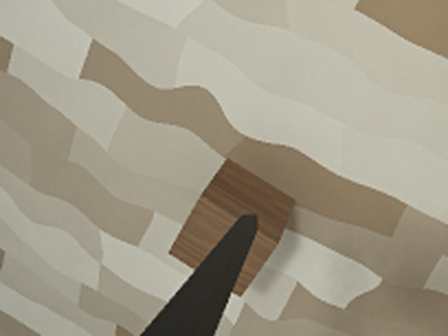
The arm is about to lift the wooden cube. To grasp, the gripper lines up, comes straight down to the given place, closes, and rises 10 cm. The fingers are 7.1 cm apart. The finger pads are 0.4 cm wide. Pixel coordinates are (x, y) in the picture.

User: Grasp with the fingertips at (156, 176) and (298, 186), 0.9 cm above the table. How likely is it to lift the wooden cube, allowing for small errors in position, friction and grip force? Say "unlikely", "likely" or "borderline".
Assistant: unlikely
